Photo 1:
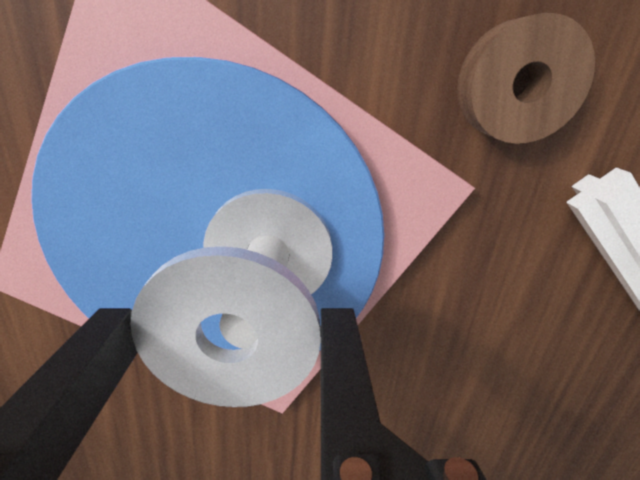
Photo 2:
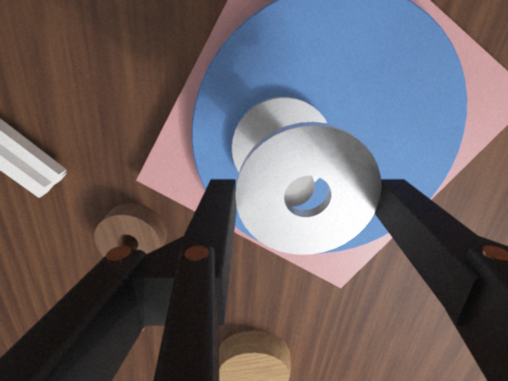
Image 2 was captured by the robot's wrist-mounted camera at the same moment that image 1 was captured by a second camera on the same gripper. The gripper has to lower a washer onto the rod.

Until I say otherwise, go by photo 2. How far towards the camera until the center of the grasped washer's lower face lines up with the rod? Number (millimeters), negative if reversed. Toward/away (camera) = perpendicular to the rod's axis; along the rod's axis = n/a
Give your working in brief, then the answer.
Photo 2: leading end at [305, 190], rod at [292, 187]
Photo 1: leading end at [231, 326], rod at [248, 327]
Let g be the gap along the axis, d the offset away from photo 2's camera, and s the offset to the right in photo 2
s ≈ 3.9 mm
In photo 2 it looks 2.2 mm out along the axis: 0.44 g + 0.9 d - 0.04 s = 2.2
In photo 1 it looks 0.8 mm out along the axis: 0.65 g - 0.61 d + 0.45 s = 0.8
Solving: g = 0.7 mm, d = 2.3 mm
Final answer: 2.3

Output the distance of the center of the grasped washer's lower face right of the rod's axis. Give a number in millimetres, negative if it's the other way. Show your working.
Leading end at [305, 190], rod at [292, 187]
Gap along the axis ≈ 0.6 mm
Pushed straight on, it lands at [305, 189]
Its miss has a component of 11.3 px right
Scale that way ≈ 2.89 px/mm
Offset = 11.3 / 2.89 = 3.9 mm
Final answer: 3.9

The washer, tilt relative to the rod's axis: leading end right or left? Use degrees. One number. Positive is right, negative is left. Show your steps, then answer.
Leading end at [305, 190]
10 mm back along its center line: [310, 204]
If it were straight, that would be at [310, 203]
The difference has a component of 0.2 px left
At about 3.2 px/mm, that's 0.2 / 3.2 = 0.1 mm
Its tail end leans asin(0.1 / 10) = 1° that way, so its leading end points right
Final answer: 1

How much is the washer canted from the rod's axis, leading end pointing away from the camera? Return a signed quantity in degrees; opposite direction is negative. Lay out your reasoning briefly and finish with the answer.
If it were straight, the washer would be seen about 27° from end-on
It's seen about 29° from end-on
Its tail end leans 29 - 27 = 2° farther from the camera, so its leading end points closer to the camera
Final answer: -2
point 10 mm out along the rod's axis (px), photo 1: [241, 353]
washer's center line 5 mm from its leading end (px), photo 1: [226, 338]
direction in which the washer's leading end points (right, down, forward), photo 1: [0.00, -0.41, 0.91]
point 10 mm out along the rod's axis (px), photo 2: [296, 200]
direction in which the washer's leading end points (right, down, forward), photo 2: [0.00, -0.45, 0.89]
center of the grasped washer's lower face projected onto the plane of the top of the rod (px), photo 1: [231, 325]
